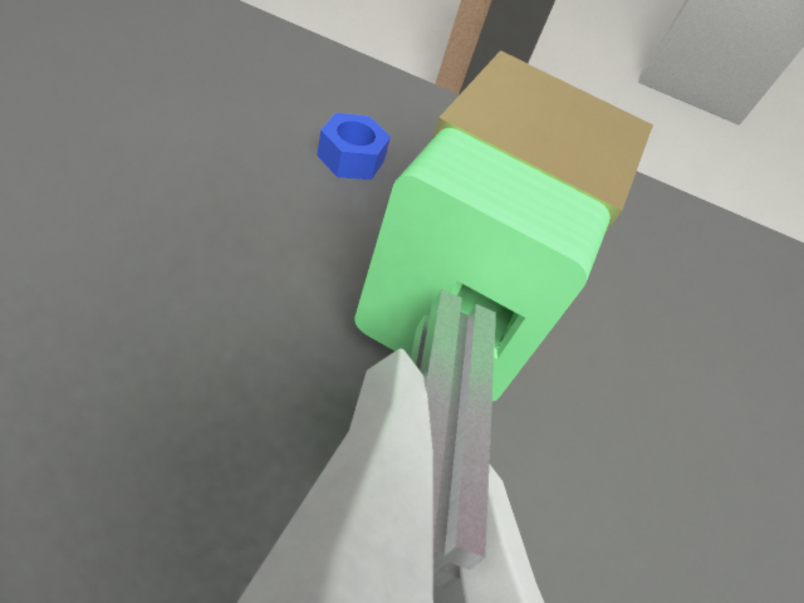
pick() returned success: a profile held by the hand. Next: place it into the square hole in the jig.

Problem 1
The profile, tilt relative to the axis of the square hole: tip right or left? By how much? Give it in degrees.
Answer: 15.2° left
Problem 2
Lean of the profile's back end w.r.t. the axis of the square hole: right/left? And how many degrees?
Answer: 15.2° right
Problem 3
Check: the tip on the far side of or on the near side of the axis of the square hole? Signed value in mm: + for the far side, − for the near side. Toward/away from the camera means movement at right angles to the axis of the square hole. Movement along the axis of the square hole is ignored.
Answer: -2.7
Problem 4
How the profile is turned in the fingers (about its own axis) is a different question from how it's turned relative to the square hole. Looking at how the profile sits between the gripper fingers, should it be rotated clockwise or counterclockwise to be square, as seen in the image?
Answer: Clockwise
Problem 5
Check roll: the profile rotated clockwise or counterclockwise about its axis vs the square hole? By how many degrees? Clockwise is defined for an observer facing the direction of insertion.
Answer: 6.7° clockwise
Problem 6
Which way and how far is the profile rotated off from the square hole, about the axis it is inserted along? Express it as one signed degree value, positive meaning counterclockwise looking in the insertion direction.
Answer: -6.7°
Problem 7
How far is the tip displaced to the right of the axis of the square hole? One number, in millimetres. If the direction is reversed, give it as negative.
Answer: -5.2
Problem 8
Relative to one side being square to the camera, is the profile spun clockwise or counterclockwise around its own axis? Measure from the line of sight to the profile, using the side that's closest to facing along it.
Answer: clockwise
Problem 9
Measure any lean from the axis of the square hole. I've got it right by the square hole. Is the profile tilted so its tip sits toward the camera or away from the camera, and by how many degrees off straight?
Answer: Tip away from the camera, 9.7°
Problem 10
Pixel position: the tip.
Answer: (455, 320)
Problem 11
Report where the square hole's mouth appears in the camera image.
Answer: (478, 321)
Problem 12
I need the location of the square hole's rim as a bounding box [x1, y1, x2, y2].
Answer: [442, 287, 517, 353]
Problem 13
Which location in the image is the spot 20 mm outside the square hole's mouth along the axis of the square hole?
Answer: (448, 375)
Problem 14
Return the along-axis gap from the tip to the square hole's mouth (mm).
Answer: 6.0
